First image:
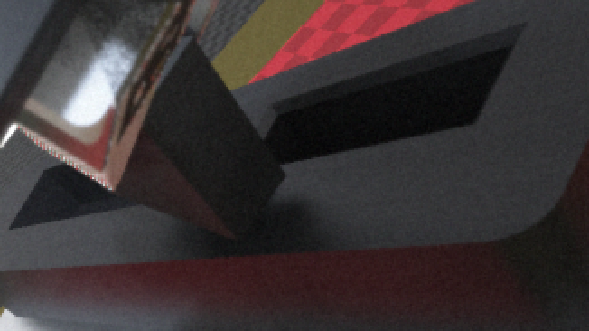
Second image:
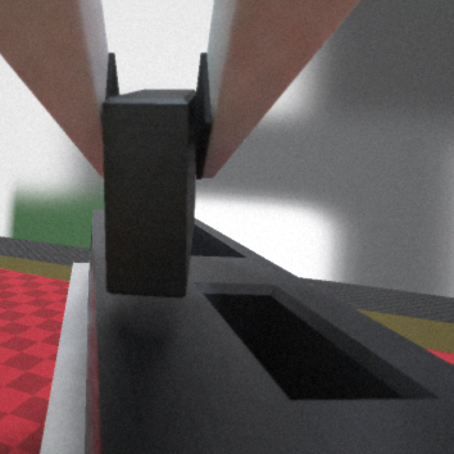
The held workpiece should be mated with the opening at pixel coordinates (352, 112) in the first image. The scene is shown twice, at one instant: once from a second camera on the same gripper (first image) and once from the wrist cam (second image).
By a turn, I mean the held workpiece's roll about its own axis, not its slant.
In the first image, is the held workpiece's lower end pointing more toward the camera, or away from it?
Away
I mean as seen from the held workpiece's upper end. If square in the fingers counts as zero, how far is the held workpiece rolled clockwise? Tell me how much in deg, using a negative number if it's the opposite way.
6.9
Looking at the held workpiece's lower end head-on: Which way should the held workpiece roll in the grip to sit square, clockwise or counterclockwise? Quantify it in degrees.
Clockwise, 6.9°
